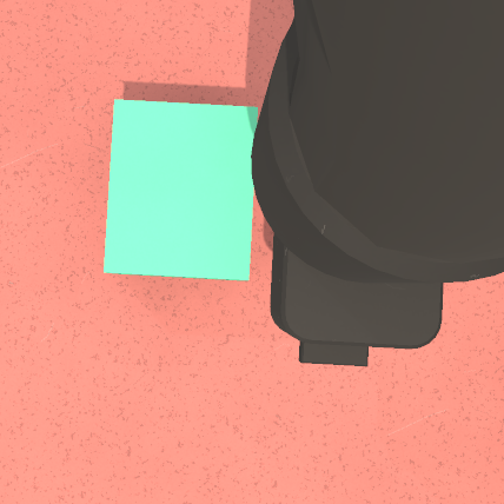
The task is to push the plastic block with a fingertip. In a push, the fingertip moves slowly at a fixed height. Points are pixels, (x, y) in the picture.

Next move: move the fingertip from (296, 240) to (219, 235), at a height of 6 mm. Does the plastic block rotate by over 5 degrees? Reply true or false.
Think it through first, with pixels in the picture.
In the picture, it goes mostly left.
The center of mass is at (183, 195).
The push's line passes below the center of mass.
Pushing left, below the center of mass, turns it clockwise.
Answer: true
